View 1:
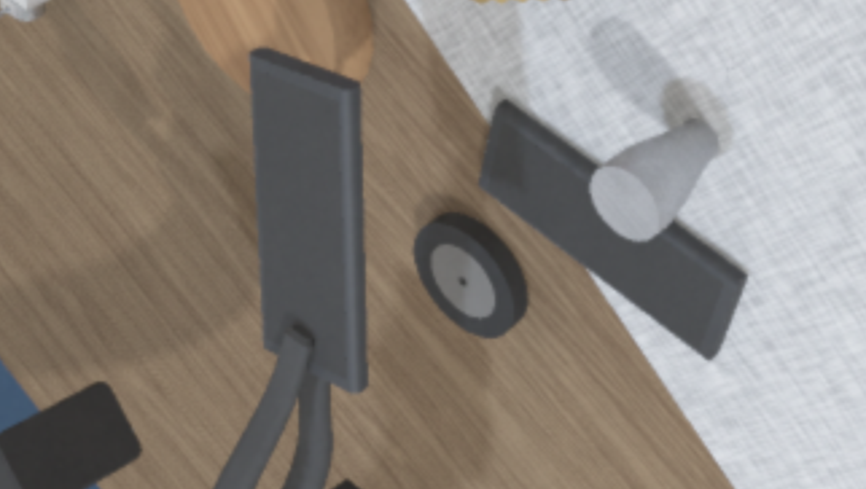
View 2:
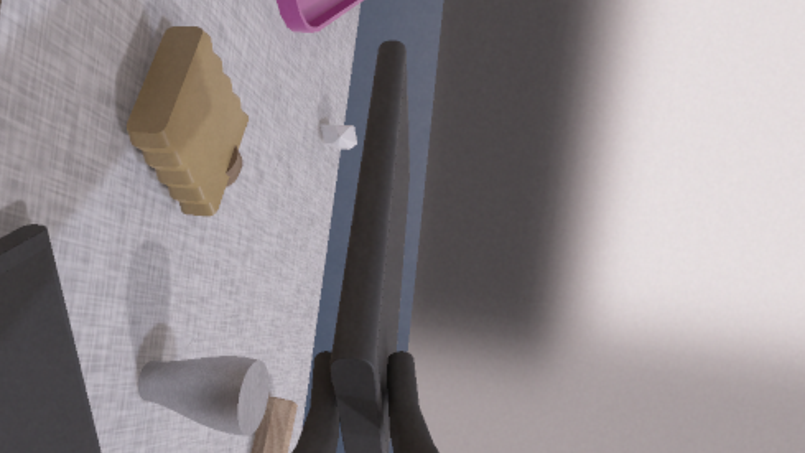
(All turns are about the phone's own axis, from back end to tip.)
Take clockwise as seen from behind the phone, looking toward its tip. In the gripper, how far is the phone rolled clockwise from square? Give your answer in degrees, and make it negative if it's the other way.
-5
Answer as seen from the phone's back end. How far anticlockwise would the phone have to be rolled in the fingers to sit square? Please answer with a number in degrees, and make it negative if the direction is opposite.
-5
